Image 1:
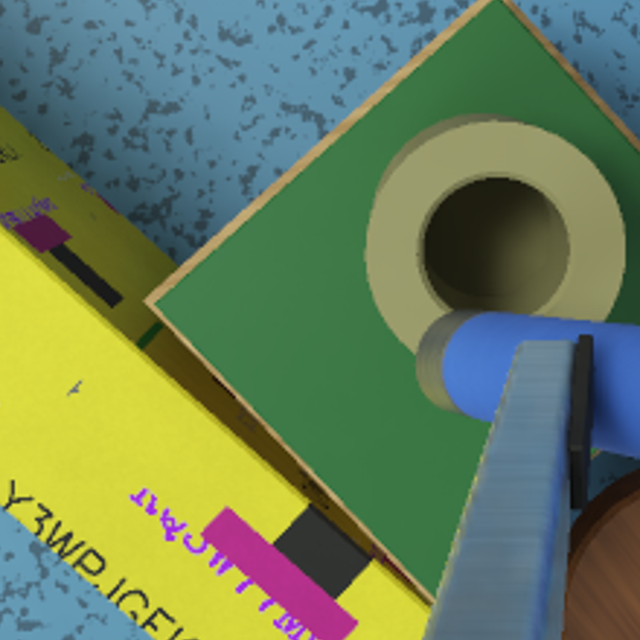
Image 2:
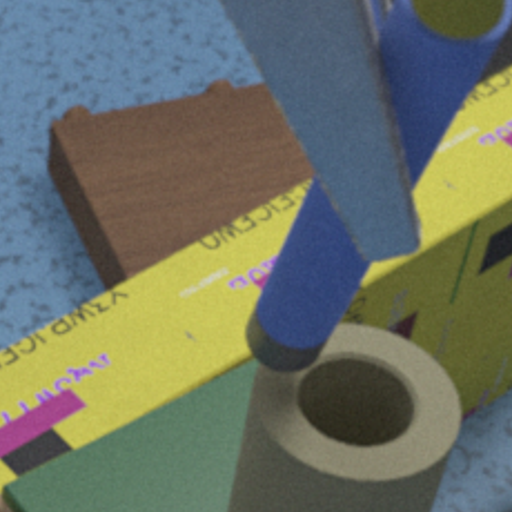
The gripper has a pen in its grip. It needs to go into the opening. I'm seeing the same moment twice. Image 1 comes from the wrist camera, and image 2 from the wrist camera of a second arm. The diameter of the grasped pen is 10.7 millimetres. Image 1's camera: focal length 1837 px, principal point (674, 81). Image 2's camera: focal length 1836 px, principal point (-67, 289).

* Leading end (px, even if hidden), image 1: (461, 360)
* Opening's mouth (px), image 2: (356, 398)
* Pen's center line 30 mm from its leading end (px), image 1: (576, 380)
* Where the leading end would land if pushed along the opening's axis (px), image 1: (459, 352)
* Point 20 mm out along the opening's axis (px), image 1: (507, 271)
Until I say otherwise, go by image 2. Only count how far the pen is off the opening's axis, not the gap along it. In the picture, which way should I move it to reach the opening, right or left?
right
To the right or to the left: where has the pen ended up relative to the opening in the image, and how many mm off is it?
To the left, 11 mm
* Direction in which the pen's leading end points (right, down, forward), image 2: [-0.03, 0.42, 0.91]
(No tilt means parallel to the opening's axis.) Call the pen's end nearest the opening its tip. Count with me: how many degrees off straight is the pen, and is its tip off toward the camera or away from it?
17 degrees, away from the camera.
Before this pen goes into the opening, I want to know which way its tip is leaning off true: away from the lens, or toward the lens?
Away from the lens
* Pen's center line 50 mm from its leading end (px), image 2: (375, 159)
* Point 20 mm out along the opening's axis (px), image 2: (383, 297)
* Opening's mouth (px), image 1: (497, 251)
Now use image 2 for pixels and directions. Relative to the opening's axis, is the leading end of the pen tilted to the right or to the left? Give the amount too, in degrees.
Left, 7 degrees
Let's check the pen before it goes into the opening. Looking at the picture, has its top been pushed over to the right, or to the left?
Right
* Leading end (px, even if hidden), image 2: (282, 339)
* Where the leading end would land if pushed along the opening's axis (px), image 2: (277, 366)
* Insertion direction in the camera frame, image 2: [-0.01, 0.69, 0.72]
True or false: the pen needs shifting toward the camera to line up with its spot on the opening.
True
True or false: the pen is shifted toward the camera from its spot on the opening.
False
